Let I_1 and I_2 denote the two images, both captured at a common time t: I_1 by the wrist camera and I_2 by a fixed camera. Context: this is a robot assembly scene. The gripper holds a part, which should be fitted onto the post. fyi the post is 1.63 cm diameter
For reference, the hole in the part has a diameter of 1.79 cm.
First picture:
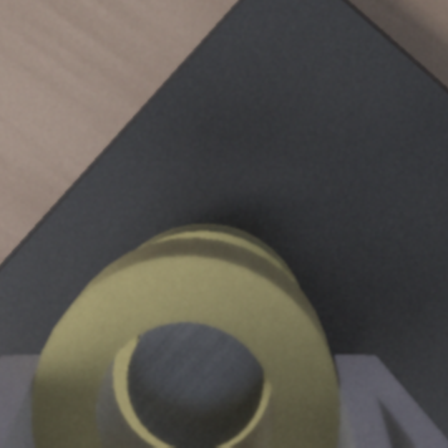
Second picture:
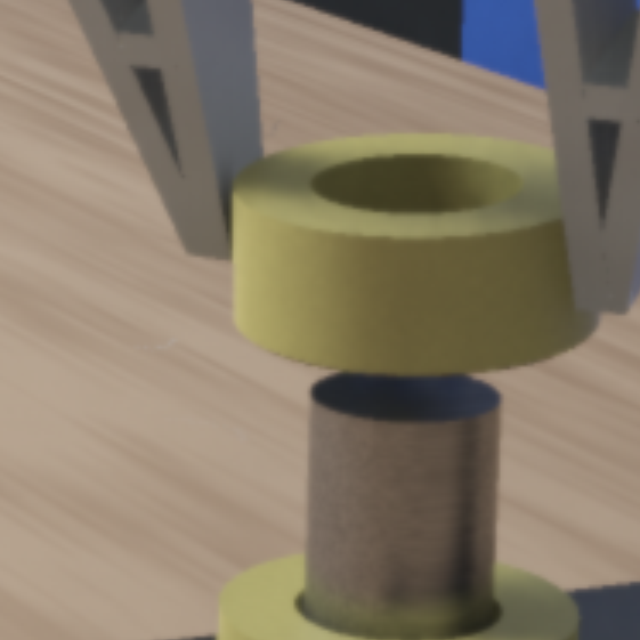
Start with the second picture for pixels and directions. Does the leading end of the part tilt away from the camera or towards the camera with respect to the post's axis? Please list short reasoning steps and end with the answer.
Leading end at (416, 318)
10 mm back along its center line: (416, 206)
If it were straight, that would be at (420, 204)
The difference has a component of 1.2 px towards the camera
At about 2.94 px/mm, that's 1.2 / 2.94 = 0.4 mm
Its back end leans asin(0.4 / 10) = 2° that way, so its leading end points away from the camera
Answer: Away
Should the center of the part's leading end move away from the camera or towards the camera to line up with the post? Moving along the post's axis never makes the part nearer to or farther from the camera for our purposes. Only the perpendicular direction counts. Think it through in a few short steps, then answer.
The second picture: leading end at (416, 318), post at (405, 394)
The first picture: leading end at (192, 375), post at (195, 380)
Let g be the gap along the axis, d the offset away from the second picture's camera, and s the offset to the right in the second picture
s ≈ 0.7 mm
In the second picture it looks 6.5 mm out along the axis: 0.96 g + 0.29 d = 6.5
In the first picture it looks -0.4 mm out along the axis: 0.24 g - 0.83 d - 0.5 s = -0.4
Solving: g = 6.2 mm, d = 1.9 mm
Answer: Towards
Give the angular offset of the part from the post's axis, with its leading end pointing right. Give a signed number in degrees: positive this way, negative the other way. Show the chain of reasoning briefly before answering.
Leading end at (416, 318)
10 mm back along its center line: (416, 206)
If it were straight, that would be at (420, 204)
The difference has a component of 3.8 px left
At about 11.95 px/mm, that's 3.8 / 11.95 = 0.3 mm
Its back end leans asin(0.3 / 10) = 2° that way, so its leading end points right
Answer: 2
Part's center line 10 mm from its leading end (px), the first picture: (186, 405)
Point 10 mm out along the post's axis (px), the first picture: (191, 403)
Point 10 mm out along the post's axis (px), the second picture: (409, 281)
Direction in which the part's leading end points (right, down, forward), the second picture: [0.04, 0.95, 0.30]
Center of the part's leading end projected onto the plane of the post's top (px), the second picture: (413, 388)
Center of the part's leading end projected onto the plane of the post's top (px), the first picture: (195, 362)
